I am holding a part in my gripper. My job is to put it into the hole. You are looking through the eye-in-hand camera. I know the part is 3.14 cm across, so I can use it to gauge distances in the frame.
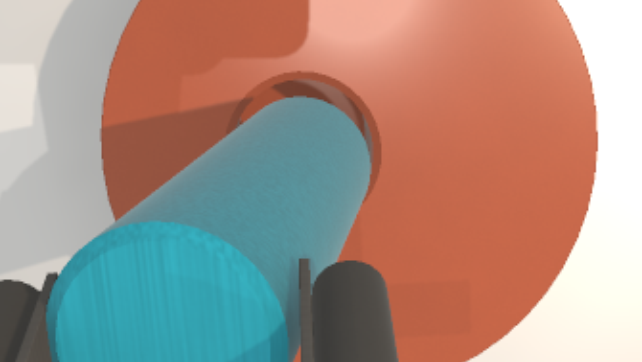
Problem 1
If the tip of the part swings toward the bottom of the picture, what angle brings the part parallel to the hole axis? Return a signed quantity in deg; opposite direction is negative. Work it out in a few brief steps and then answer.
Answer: Tip at (303, 166)
50 mm back along its center line: (269, 209)
If it were straight, that would be at (305, 204)
The difference has a component of 4.7 px toward the bottom of the picture
At about 5.23 px/mm, that's 4.7 / 5.23 = 0.9 mm
Its tail end leans asin(0.9 / 50) = 1° that way, so its tip points toward the top of the picture
So: 1
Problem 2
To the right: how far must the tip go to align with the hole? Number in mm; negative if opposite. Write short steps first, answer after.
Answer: Tip at (303, 166), hole at (303, 153)
Gap along the axis ≈ 21.8 mm
Pushed straight in, it lands at (302, 152)
Its miss has a component of 0.3 px to the left
Scale that way ≈ 4.06 px/mm
Offset = 0.3 / 4.06 = 0.1 mm
So: 0.1
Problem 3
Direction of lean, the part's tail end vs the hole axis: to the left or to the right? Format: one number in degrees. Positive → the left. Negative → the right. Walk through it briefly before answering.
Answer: Tip at (303, 166)
50 mm back along its center line: (269, 209)
If it were straight, that would be at (305, 204)
The difference has a component of 35.5 px to the left
At about 5.23 px/mm, that's 35.5 / 5.23 = 6.8 mm
Its tail end leans asin(6.8 / 50) = 8° that way, so its tip points to the right
So: 8
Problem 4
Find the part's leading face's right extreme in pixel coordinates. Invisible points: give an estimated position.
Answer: (362, 166)
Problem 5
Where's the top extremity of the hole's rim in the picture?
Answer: (301, 80)
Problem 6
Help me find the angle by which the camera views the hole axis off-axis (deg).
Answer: 8 deg
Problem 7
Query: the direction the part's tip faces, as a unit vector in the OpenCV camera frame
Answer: [0.06, -0.38, 0.92]
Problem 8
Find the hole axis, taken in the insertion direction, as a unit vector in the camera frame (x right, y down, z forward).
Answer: [-0.08, -0.37, 0.93]
